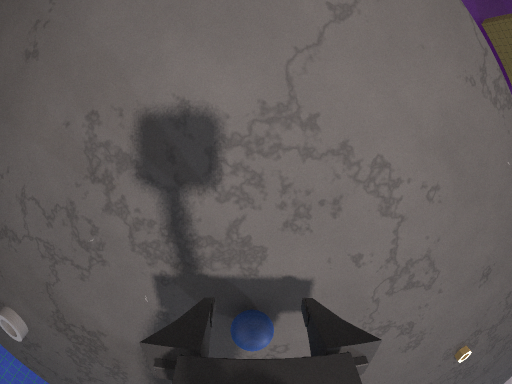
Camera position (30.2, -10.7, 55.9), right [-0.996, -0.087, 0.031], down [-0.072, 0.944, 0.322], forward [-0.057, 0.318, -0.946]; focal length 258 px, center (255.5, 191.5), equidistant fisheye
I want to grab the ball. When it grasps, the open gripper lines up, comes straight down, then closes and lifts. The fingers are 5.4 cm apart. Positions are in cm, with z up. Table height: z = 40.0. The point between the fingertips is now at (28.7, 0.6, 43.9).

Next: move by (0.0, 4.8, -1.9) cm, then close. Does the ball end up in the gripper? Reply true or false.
true

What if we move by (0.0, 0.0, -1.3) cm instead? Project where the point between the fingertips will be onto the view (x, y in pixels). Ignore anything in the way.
(258, 290)
